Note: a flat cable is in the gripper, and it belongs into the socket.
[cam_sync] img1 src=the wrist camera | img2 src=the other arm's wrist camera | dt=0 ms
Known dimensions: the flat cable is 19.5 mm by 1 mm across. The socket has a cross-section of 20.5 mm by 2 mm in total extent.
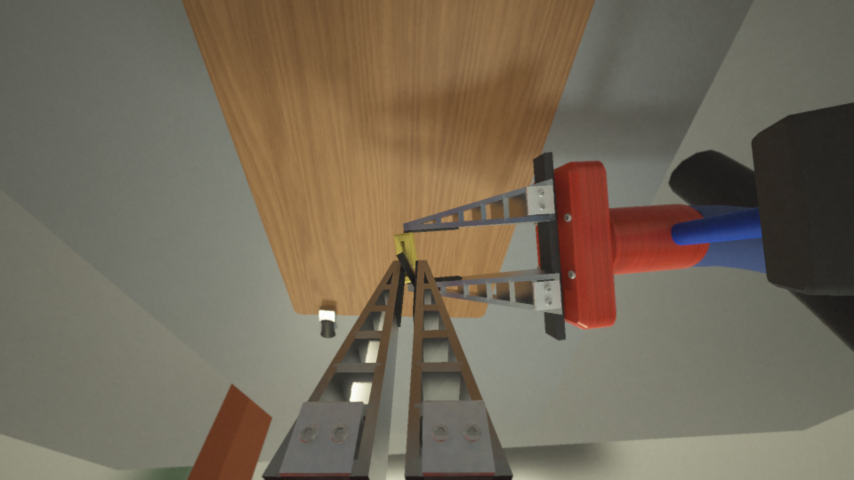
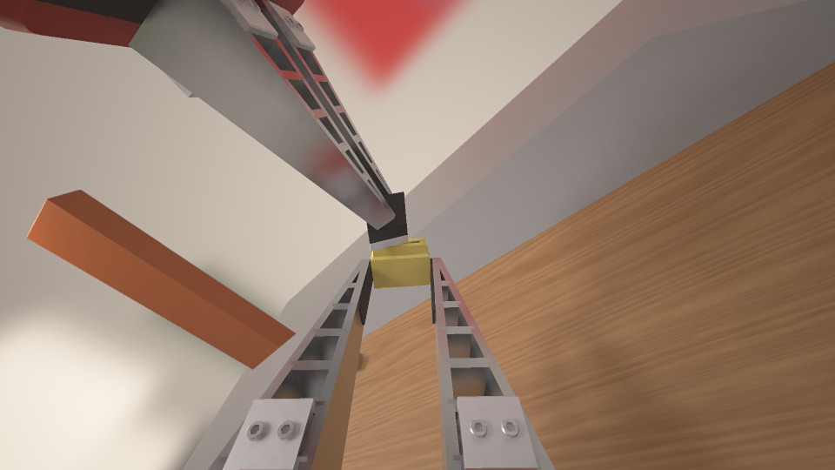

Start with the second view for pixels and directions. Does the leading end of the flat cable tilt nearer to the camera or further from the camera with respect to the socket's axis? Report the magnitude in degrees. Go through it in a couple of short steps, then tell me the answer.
If it were straight, the flat cable would be seen about 62° from end-on
It's seen about 64° from end-on
Its tail end leans 64 - 62 = 2° further from the camera, so its leading end points nearer to the camera
Answer: Nearer, 2 degrees

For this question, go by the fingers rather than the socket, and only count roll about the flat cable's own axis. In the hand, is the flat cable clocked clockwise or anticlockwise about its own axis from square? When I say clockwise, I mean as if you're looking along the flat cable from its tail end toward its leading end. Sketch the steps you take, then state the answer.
Across its leading end, its midline runs from (370, 251) to (408, 241)
Square in the fingers, that would run from (370, 246) to (409, 245)
So it's rolled about 28° anticlockwise
Answer: Anticlockwise

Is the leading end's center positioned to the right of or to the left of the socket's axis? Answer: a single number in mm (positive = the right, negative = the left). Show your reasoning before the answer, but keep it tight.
Leading end at (389, 246), socket at (399, 242)
Gap along the axis ≈ 0.2 mm
Pushed straight in, it lands at (389, 246)
Its miss has a component of 9.9 px to the left
Scale that way ≈ 2.01 px/mm
Offset = 9.9 / 2.01 = 4.9 mm
Answer: -4.9

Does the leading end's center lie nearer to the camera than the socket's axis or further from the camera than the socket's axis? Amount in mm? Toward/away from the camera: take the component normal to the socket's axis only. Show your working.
Leading end at (389, 246), socket at (399, 242)
Gap along the axis ≈ 0.2 mm
Pushed straight in, it lands at (389, 246)
Its miss has a component of 3.0 px nearer to the camera
Scale that way ≈ 0.94 px/mm
Offset = 3.0 / 0.94 = 3.2 mm
Answer: Nearer, 3.2 mm

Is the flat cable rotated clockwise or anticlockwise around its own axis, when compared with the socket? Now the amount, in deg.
Anticlockwise, 21 degrees

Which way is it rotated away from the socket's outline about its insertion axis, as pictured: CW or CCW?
CCW
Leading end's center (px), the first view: (411, 266)
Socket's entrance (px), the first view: (404, 258)
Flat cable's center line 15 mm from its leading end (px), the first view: (408, 269)
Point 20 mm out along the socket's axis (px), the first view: (400, 261)
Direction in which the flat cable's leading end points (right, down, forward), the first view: [0.05, -0.03, 1.00]
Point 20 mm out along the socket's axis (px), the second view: (396, 205)
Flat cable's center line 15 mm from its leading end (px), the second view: (386, 217)
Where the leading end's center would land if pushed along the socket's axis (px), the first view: (411, 266)
